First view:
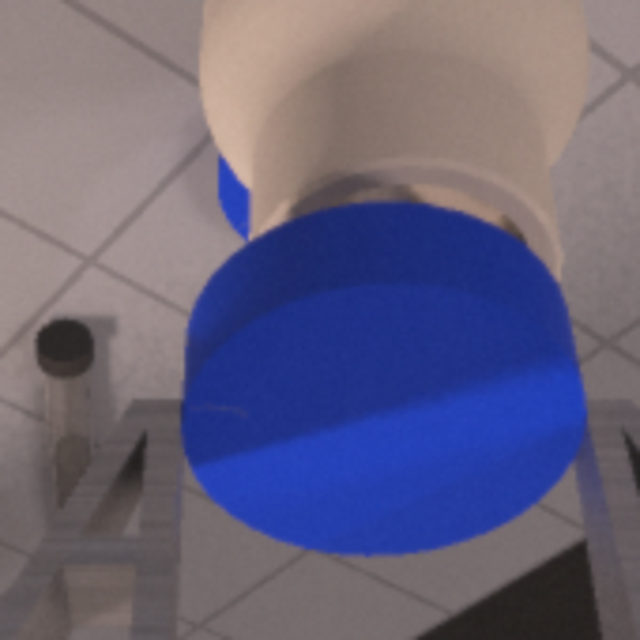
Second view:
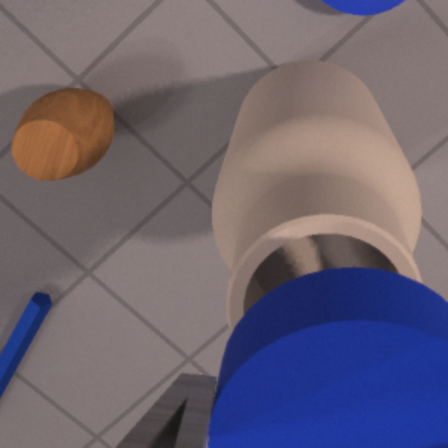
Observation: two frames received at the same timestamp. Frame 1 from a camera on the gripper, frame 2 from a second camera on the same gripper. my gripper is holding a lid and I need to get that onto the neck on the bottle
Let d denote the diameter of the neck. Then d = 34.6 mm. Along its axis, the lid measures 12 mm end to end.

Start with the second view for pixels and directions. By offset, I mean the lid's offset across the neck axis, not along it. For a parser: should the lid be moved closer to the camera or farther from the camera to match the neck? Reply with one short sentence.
It should be moved closer to the camera.

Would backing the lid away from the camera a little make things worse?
Yes

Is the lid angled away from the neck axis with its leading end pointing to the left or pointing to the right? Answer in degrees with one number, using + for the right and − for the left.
2

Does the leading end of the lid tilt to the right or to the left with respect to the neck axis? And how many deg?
Right, 2°

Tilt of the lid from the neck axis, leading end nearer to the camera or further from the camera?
Nearer

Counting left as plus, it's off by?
-2.6 mm

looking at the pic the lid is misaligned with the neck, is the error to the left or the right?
to the right
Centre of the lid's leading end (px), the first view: (376, 349)
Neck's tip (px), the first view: (403, 282)
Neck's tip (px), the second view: (325, 308)
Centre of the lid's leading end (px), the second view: (349, 378)
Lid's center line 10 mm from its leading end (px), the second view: (354, 434)
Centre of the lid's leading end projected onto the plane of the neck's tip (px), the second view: (342, 325)
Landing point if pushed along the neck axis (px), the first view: (373, 263)
